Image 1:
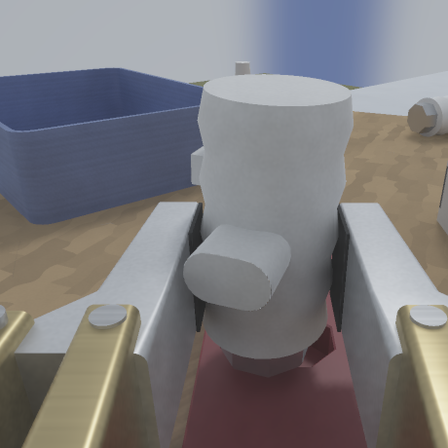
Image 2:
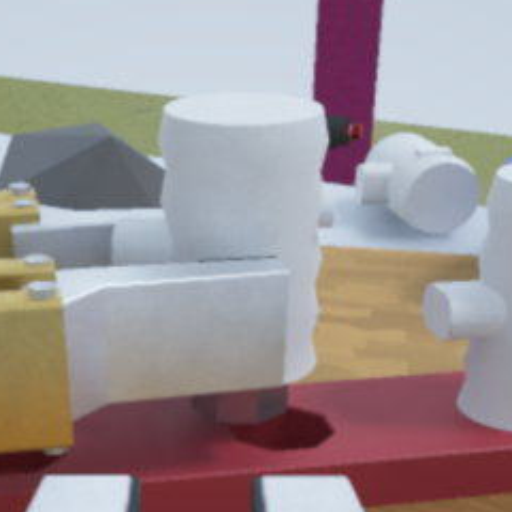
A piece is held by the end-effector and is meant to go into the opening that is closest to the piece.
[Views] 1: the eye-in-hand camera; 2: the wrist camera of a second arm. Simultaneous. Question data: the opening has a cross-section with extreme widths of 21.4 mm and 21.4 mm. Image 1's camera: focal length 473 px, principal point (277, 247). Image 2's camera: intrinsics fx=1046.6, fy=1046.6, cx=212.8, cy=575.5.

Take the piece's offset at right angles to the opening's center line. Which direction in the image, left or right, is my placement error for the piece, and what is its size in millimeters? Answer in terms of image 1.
Left, 6.8 mm
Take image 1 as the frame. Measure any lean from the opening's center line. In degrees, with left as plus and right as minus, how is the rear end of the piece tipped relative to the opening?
-3°
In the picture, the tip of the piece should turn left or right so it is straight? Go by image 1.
right
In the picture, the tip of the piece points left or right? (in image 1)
left
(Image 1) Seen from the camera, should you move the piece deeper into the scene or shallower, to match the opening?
Deeper
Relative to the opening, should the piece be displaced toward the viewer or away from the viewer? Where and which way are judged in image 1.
Away from the viewer
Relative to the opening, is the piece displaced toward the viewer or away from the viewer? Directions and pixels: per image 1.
Toward the viewer
